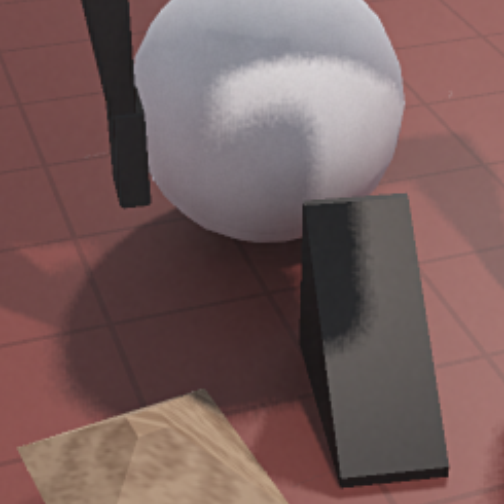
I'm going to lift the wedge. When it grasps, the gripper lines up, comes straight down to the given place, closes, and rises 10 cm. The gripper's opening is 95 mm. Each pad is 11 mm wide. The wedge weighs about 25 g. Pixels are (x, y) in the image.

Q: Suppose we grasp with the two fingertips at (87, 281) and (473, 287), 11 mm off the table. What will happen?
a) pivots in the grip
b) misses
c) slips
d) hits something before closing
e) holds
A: c
